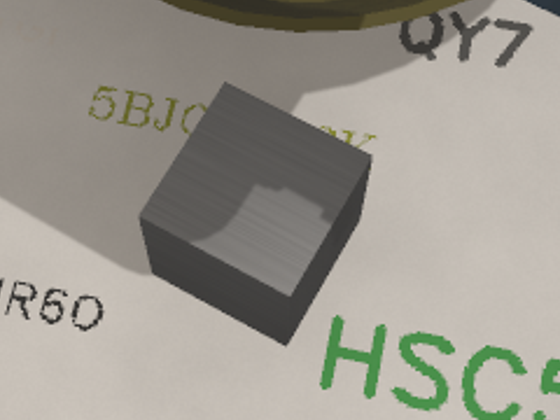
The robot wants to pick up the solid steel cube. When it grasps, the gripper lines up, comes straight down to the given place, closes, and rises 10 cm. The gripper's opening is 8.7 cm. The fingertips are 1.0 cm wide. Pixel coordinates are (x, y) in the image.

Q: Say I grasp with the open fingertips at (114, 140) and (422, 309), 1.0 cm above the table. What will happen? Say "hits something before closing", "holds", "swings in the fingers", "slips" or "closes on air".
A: holds
